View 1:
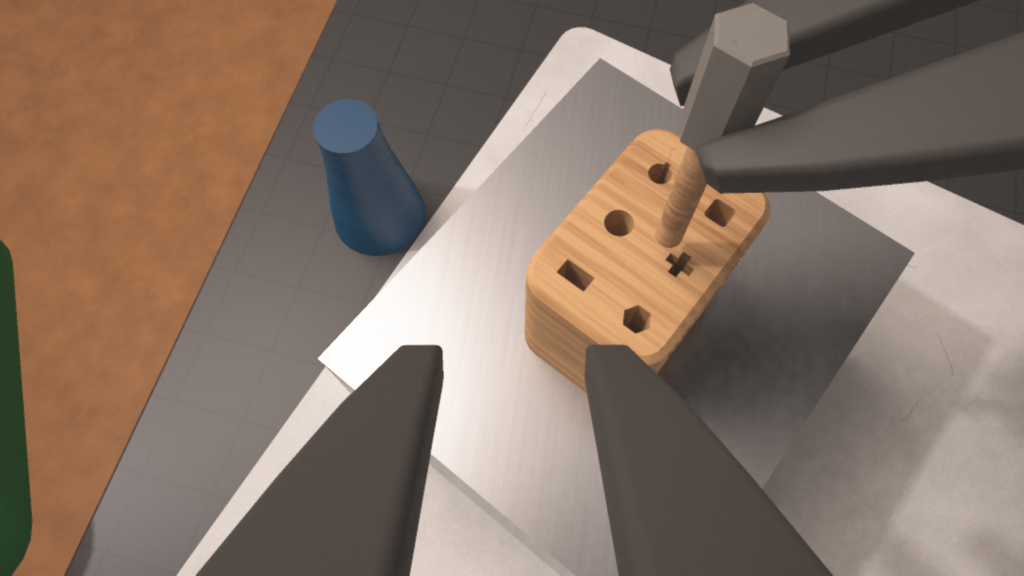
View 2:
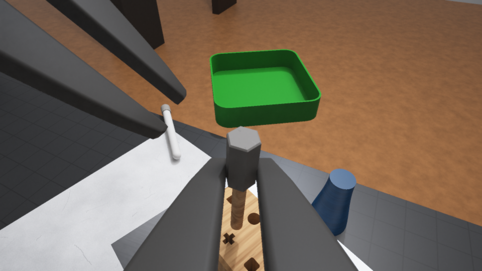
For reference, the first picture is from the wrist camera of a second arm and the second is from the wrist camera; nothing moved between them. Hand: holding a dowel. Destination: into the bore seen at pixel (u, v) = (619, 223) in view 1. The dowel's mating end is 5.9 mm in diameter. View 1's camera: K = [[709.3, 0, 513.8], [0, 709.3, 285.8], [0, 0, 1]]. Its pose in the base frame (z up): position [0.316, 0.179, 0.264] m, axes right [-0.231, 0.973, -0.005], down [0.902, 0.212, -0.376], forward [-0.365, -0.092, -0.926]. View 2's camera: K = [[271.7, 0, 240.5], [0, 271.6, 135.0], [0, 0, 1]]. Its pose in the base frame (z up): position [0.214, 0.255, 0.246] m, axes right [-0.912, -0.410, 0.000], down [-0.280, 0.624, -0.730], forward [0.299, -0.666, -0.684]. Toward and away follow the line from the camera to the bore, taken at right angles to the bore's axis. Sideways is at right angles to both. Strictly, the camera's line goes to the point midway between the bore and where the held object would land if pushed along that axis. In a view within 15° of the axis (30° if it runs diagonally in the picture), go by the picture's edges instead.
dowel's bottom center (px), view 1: (668, 236)
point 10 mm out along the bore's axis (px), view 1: (625, 202)
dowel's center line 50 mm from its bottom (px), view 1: (734, 75)
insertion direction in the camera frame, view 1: [0.01, 0.38, 0.93]
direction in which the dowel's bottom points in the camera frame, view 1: [-0.01, 0.43, 0.90]
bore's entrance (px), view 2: (254, 218)
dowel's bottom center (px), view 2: (236, 224)
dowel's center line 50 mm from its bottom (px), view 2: (242, 155)
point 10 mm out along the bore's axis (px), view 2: (254, 208)
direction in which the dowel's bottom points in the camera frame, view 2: [-0.05, 0.71, 0.70]
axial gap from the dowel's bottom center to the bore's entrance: 8.1 mm
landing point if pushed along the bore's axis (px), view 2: (236, 232)
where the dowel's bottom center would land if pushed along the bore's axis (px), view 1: (661, 251)
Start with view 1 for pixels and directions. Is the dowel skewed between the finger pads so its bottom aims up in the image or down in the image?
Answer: down
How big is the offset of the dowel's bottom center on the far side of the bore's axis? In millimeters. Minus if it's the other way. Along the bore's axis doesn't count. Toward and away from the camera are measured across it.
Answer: -3.5
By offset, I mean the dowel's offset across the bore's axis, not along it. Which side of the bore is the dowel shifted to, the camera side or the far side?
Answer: The camera side, 3.5 mm.
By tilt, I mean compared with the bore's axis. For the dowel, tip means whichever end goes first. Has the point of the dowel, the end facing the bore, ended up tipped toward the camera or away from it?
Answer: Toward the camera
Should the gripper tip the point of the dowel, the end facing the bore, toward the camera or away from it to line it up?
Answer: Away from it
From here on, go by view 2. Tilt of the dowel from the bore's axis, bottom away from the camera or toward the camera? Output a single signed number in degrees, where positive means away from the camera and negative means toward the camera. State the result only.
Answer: 1
